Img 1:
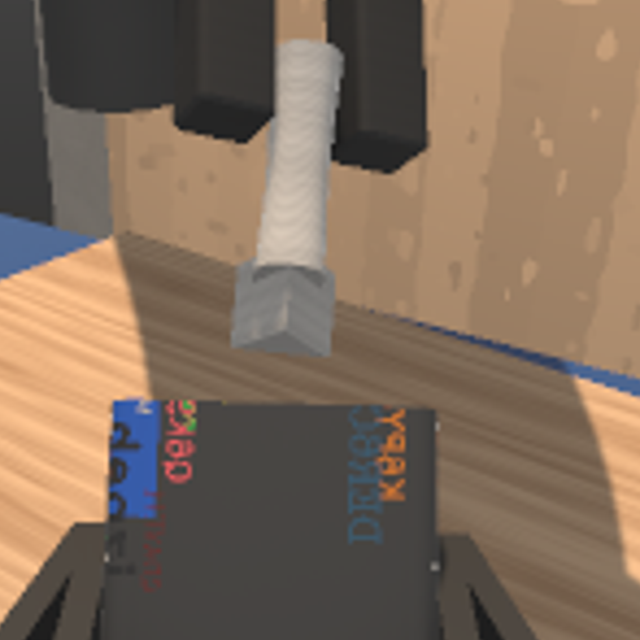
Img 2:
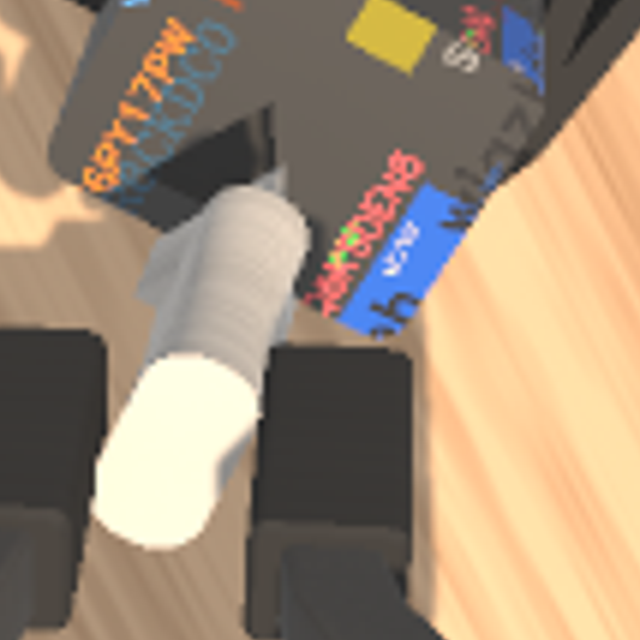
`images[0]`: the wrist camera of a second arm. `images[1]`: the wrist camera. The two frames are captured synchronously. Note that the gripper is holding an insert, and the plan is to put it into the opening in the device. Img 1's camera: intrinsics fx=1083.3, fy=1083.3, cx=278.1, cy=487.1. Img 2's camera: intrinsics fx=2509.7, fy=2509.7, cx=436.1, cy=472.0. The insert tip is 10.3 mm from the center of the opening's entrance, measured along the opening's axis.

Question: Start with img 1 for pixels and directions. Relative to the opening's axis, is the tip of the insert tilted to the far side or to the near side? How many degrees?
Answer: 0°
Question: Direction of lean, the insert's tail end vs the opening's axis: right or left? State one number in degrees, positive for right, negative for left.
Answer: 3
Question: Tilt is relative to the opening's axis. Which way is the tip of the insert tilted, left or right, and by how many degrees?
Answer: Left, 3 degrees
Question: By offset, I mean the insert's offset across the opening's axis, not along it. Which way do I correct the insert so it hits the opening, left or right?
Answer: right
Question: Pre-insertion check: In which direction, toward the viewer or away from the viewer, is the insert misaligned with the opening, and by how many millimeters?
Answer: Toward the viewer, 1.1 mm
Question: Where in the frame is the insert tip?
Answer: [281, 345]
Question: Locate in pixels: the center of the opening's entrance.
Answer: [296, 439]
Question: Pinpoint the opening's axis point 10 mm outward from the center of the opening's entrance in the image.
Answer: [298, 351]
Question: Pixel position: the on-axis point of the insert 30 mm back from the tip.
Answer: [304, 91]
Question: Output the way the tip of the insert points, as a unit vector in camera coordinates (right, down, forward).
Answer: [-0.09, 0.99, -0.13]
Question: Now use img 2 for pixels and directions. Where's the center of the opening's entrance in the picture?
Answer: [230, 173]
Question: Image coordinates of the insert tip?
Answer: [245, 235]
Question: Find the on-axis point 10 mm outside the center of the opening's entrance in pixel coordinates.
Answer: [217, 232]
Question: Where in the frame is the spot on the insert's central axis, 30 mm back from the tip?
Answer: [178, 436]
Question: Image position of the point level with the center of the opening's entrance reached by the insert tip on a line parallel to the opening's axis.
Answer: [258, 174]
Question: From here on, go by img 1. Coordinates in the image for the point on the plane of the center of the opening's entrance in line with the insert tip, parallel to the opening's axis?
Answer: [279, 437]
